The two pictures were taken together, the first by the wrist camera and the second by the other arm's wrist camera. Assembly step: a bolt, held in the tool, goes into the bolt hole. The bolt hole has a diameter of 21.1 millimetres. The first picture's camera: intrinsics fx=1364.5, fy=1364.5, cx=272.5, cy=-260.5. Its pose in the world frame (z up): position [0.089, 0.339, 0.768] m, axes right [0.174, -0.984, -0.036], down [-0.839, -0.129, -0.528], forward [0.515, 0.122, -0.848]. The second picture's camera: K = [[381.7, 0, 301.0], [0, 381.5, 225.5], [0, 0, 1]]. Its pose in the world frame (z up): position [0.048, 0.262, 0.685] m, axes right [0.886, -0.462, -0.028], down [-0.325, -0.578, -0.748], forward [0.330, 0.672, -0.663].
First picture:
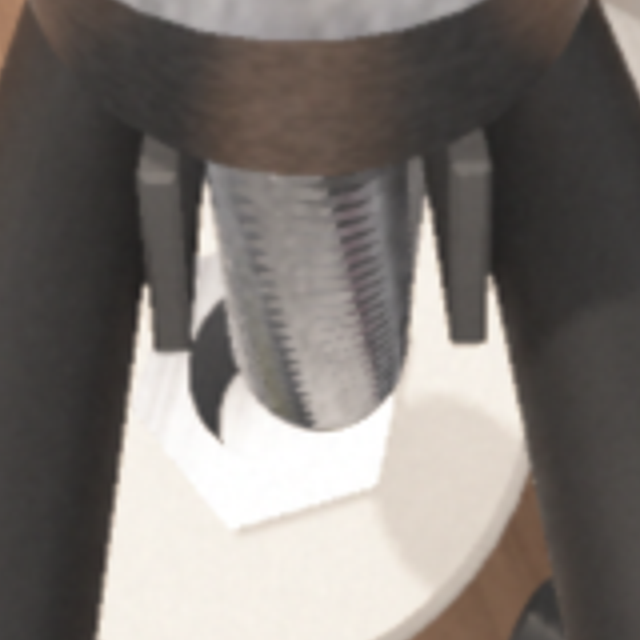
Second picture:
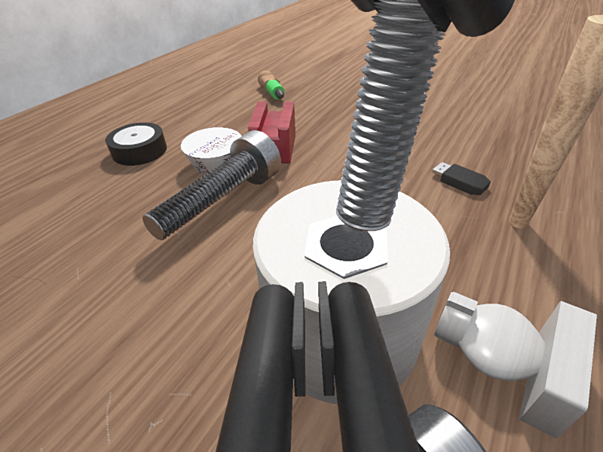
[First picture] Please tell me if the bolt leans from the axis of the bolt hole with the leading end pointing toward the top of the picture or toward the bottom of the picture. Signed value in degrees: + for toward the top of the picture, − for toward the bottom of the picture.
-10
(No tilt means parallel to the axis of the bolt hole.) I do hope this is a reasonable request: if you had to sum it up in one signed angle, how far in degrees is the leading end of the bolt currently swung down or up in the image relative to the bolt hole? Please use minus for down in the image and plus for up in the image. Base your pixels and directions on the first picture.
-10°
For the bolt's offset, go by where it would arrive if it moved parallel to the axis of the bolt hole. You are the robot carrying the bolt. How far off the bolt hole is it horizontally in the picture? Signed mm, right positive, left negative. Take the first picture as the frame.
+6.4 mm
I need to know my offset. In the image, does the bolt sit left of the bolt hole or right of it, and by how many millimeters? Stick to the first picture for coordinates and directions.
Right of it, 6.4 mm
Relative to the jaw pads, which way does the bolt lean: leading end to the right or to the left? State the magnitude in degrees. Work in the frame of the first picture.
0 degrees
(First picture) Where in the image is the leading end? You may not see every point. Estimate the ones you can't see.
(321, 344)
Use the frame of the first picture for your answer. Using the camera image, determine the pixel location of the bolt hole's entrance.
(270, 369)
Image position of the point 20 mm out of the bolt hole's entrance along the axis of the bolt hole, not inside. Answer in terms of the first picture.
(264, 345)
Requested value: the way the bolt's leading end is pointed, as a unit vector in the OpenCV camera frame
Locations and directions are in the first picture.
[0.04, 0.66, 0.75]
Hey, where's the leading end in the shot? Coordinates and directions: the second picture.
(362, 216)
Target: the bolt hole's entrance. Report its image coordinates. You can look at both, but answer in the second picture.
(346, 241)
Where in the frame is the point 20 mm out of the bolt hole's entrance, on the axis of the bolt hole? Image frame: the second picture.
(349, 201)
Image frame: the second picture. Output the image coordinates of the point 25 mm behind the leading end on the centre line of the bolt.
(378, 150)
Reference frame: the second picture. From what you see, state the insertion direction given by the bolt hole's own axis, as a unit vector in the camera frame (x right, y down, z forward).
[0.03, 0.75, 0.66]
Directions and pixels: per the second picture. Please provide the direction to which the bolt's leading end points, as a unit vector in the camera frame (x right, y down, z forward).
[-0.10, 0.81, 0.58]
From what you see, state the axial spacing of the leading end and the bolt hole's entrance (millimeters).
17.0
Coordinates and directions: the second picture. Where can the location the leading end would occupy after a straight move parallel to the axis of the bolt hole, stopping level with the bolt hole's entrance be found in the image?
(359, 250)
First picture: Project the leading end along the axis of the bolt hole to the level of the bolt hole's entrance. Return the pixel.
(322, 365)
